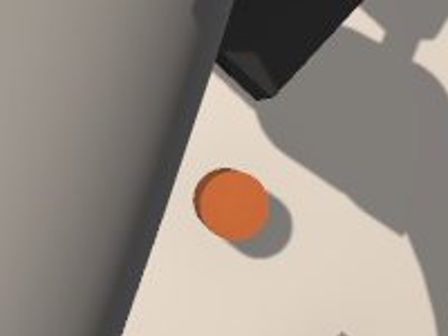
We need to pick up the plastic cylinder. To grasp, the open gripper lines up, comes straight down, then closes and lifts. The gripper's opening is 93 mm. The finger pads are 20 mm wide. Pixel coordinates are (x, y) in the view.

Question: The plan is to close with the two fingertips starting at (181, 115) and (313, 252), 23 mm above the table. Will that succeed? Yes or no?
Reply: Yes
